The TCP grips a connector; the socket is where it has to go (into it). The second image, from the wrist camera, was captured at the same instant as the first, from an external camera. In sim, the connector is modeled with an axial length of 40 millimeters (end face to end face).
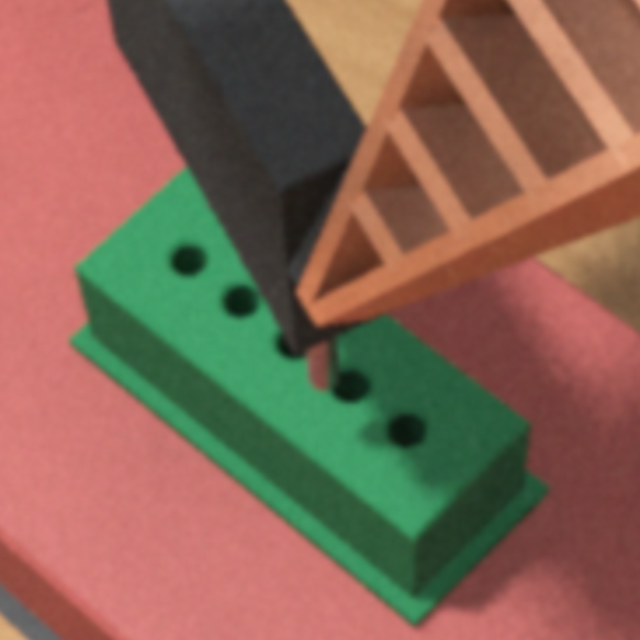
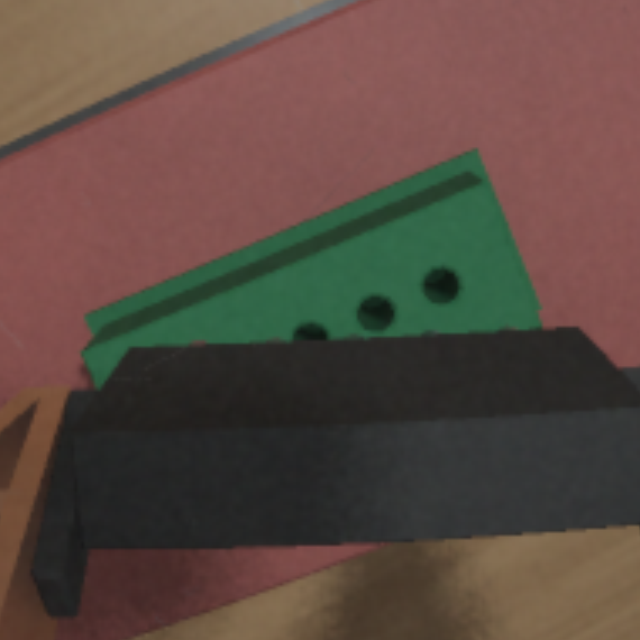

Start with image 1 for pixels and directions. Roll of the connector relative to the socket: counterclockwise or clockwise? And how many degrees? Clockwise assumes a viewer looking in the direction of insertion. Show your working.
Across its leading end, its midline runs from [240, 264] to [267, 251]
Matched to the socket, that would run from [243, 267] to [264, 248]
So it's rolled about 21° clockwise
=> Clockwise, 21°

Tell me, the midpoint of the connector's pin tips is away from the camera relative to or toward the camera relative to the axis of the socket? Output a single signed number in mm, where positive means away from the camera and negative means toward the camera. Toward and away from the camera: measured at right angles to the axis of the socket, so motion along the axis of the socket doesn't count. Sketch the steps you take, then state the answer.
Image 1: leading end at [254, 257], socket at [295, 341]
Image 2: leading end at [353, 348], socket at [310, 342]
Let g be the gap along the axis, d the offset away from image 1's camera, and s the offset to the right in image 1
s ≈ -3.3 mm
In image 1 it looks 8.9 mm out along the axis: 0.52 g + 0.85 d + 0.01 s = 8.9
In image 2 it looks 4.5 mm across the axis (right is positive): 0.97 d - 0.24 s = 4.5
Solving: g = 10.9 mm, d = 3.8 mm
=> 3.8

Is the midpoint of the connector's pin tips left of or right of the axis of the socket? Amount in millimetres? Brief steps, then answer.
Leading end at [254, 257], socket at [295, 341]
Gap along the axis ≈ 10.9 mm
Pushed straight in, it lands at [261, 314]
Its miss has a component of 31.3 px left
Scale that way ≈ 9.37 px/mm
Offset = 31.3 / 9.37 = 3.3 mm
=> Left, 3.3 mm

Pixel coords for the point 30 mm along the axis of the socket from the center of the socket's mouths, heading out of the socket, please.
[279, 173]

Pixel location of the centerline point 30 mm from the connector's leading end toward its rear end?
[231, 70]

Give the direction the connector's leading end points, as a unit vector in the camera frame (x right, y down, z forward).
[0.10, 0.38, 0.92]

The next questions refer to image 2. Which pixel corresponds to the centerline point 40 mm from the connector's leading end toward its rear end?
[364, 484]

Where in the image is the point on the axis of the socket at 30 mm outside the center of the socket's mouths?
[304, 422]

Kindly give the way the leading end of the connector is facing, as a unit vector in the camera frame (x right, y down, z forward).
[0.04, -0.11, 0.99]

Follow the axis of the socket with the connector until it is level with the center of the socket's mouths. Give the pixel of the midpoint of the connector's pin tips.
[351, 325]
